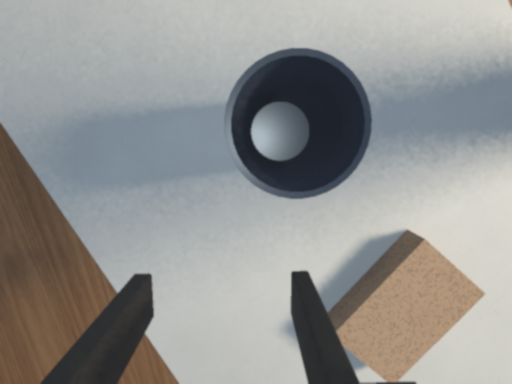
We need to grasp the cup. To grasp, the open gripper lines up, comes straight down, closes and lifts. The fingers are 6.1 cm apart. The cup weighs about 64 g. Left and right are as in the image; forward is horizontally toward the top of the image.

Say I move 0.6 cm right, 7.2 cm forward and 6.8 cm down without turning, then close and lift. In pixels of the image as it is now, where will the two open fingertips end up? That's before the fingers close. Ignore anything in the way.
(189, 134) and (288, 133)

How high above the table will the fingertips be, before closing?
5.6 cm

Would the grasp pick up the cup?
Yes.

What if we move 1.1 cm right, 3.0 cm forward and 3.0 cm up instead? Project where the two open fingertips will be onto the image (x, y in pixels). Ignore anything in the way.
(156, 252) and (334, 249)

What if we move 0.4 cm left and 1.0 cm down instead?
(150, 285) and (278, 283)

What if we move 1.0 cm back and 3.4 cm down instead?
(171, 284) and (282, 282)

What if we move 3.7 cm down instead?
(172, 264) and (282, 262)
